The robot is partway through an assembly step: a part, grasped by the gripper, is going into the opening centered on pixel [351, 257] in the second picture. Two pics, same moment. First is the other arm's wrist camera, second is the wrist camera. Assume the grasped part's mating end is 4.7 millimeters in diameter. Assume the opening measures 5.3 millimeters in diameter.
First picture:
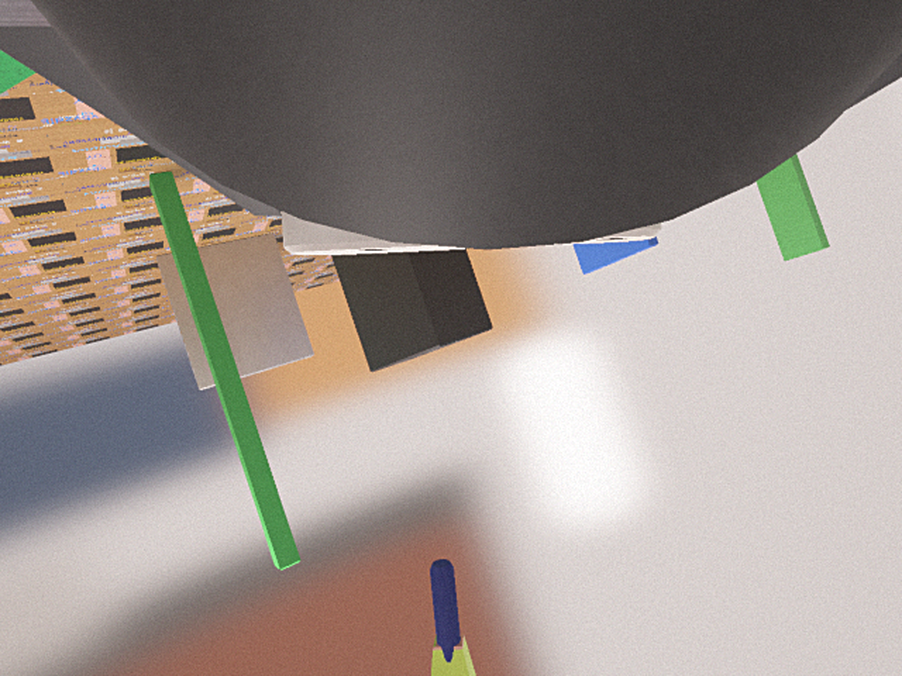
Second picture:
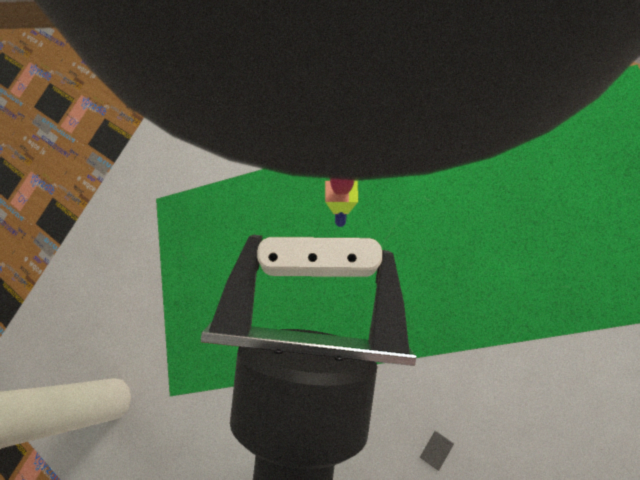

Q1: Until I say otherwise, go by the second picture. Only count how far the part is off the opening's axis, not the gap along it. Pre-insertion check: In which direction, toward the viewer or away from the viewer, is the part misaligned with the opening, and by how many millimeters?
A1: Toward the viewer, 3.2 mm

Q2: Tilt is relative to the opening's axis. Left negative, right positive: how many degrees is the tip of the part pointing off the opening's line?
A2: 3°

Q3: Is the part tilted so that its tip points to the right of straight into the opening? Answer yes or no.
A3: yes

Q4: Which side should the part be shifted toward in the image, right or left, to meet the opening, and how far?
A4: Right, 9.8 mm
